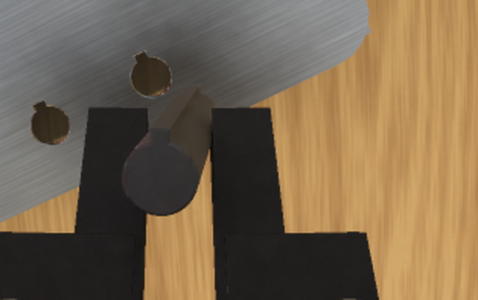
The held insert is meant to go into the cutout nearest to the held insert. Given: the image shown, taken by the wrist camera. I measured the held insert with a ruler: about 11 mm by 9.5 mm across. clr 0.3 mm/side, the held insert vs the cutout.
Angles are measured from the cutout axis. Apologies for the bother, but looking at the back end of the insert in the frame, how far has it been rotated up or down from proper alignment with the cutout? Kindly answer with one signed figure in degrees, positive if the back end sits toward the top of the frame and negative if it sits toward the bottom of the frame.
+4°
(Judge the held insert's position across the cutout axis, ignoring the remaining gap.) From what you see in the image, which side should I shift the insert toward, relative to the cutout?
The left
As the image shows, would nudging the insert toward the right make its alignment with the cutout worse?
Yes
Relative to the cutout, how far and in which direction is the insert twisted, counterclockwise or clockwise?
It's twisted 26° clockwise.
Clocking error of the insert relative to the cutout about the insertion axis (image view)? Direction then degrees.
CW 26 deg
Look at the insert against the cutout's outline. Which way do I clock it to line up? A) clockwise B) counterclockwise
B
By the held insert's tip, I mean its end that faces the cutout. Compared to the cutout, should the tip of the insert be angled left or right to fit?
Left.
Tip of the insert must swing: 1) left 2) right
1
